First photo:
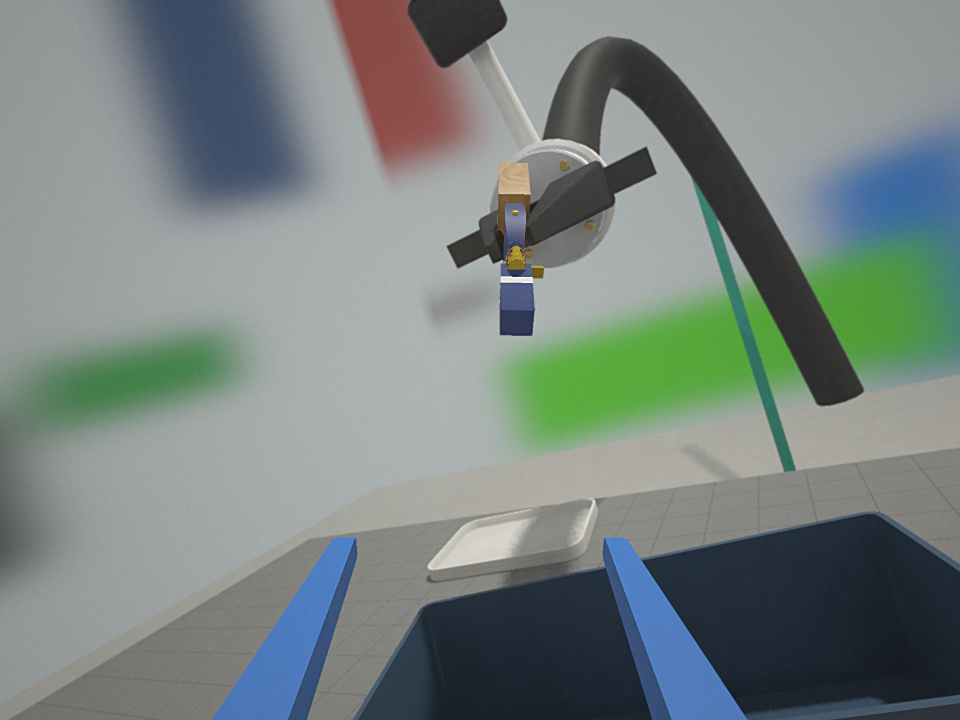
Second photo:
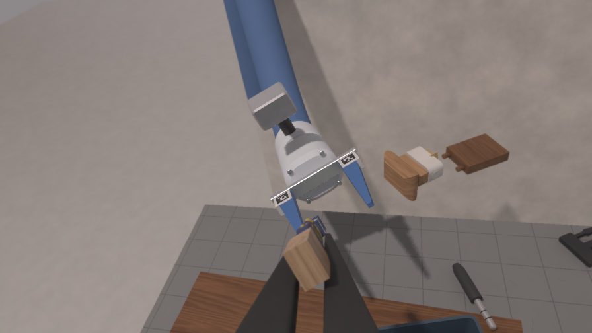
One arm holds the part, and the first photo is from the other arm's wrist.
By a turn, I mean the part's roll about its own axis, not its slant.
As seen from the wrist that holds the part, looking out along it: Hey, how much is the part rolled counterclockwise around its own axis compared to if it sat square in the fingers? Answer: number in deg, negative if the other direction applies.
30
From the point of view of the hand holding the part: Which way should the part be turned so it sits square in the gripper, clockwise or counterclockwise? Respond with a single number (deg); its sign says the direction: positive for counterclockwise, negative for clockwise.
-30
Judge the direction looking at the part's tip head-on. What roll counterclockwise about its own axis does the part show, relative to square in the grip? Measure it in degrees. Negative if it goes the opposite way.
-30
